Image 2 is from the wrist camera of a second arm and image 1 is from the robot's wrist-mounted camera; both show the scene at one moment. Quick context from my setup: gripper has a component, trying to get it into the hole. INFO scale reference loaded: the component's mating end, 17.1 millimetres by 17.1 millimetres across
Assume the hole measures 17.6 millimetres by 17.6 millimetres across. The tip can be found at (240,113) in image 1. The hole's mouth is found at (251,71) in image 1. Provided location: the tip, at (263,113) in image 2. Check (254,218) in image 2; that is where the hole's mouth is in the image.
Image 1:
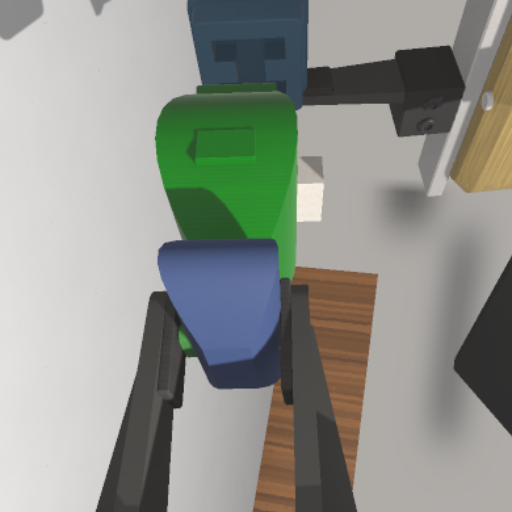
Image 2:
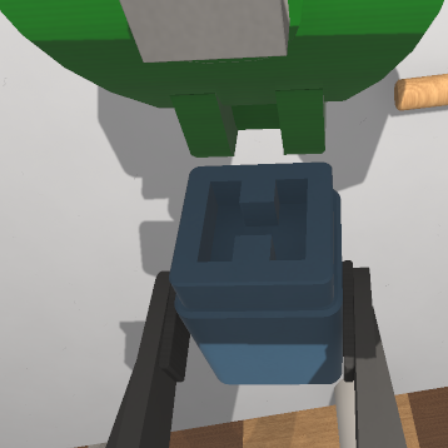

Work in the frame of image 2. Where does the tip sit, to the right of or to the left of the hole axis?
Right
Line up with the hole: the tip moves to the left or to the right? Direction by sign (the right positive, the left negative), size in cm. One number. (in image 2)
-0.44
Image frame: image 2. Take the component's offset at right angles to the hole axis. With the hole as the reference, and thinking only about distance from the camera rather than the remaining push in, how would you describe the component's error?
Further from the camera than the target
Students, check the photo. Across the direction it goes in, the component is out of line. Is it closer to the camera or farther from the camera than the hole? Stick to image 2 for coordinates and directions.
Farther
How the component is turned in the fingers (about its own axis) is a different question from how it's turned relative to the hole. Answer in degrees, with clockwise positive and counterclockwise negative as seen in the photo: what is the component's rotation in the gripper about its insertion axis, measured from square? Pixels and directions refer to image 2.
+3°
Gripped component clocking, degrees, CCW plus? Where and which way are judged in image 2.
-3°
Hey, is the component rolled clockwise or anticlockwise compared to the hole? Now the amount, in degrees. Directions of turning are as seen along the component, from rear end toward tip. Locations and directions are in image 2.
Clockwise, 1 deg
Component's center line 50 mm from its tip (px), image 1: (235,308)
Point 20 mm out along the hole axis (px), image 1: (250,129)
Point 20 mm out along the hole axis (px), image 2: (231,121)
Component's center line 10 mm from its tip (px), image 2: (251,42)
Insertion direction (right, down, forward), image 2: [0.07, 0.50, 0.86]
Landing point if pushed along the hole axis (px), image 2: (279,208)
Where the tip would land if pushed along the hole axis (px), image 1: (241,57)
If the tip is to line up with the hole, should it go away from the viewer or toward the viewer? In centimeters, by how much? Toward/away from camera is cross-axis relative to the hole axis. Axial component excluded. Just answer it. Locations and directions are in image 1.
Away, 0.39 cm
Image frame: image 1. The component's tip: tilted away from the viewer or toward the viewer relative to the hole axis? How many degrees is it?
0 deg
